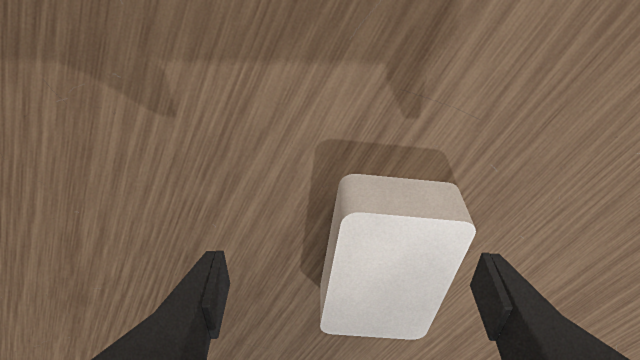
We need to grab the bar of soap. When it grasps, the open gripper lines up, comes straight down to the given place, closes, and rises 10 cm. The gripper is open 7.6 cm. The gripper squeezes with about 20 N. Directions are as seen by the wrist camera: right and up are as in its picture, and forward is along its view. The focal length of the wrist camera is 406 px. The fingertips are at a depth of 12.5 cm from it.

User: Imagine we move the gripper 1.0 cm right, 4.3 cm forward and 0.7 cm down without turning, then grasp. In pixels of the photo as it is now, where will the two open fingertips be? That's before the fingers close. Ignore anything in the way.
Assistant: (275, 261) and (459, 263)

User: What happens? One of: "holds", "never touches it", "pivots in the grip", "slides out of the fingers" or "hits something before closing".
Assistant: holds

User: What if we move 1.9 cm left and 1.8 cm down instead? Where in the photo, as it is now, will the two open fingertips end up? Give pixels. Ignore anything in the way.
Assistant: (166, 325) and (413, 327)

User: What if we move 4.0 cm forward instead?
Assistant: (250, 245) and (437, 247)

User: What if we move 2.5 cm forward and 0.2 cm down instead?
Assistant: (242, 258) and (449, 259)

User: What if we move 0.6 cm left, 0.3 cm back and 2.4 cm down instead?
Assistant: (205, 349) and (460, 351)

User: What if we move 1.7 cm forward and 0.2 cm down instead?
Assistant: (238, 262) and (456, 264)

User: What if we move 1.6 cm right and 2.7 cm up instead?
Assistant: (279, 179) and (526, 181)
